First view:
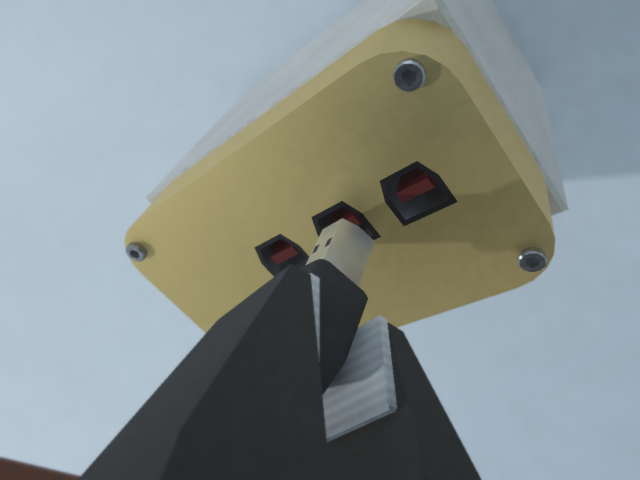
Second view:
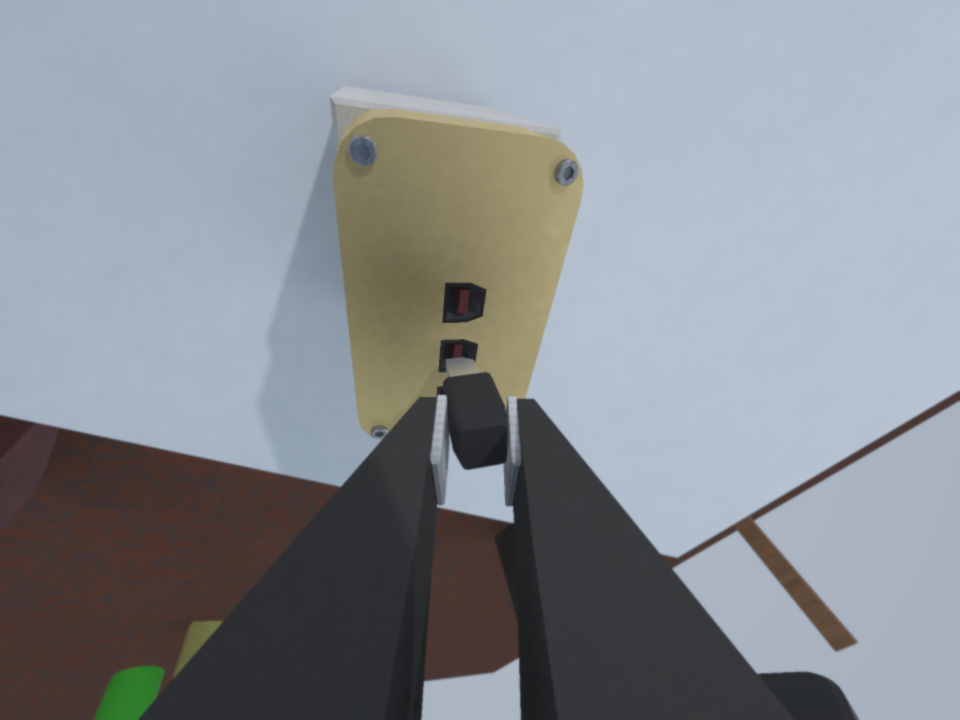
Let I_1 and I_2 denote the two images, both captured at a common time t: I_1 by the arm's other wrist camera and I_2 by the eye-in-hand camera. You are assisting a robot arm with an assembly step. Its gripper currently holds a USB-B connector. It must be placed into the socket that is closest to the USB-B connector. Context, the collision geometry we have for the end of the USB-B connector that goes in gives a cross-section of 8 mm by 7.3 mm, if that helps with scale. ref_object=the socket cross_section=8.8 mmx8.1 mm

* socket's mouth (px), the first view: (342, 228)
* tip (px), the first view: (346, 235)
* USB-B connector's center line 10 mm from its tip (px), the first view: (328, 277)
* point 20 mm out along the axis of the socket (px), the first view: (315, 302)
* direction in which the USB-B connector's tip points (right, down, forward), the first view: [0.34, -0.70, 0.62]
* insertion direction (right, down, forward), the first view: [0.25, -0.60, 0.76]
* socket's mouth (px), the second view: (458, 355)
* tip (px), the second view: (460, 370)
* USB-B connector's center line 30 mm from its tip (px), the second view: (484, 447)
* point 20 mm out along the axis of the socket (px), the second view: (475, 409)
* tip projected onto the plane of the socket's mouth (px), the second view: (457, 362)
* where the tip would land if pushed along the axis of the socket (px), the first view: (351, 224)

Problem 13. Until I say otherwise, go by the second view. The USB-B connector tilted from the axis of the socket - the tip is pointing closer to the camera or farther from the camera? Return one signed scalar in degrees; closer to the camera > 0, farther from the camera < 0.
-11

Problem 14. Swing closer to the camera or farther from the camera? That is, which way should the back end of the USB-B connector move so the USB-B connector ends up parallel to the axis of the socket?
farther

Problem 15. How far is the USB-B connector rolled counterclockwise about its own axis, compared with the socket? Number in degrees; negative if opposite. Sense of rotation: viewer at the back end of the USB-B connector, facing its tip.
+7

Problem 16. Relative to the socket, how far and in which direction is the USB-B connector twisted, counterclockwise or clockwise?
It's twisted 7° counterclockwise.

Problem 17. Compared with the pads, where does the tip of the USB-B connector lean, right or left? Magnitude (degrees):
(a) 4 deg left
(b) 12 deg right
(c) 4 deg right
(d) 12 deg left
d

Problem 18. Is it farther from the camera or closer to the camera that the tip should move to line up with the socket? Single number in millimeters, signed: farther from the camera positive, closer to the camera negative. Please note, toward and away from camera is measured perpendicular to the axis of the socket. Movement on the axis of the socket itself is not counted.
-2

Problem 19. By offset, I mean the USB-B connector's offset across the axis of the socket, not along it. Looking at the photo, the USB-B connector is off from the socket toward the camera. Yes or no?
No

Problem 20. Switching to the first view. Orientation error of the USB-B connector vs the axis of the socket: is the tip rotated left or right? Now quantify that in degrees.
right, 3 deg
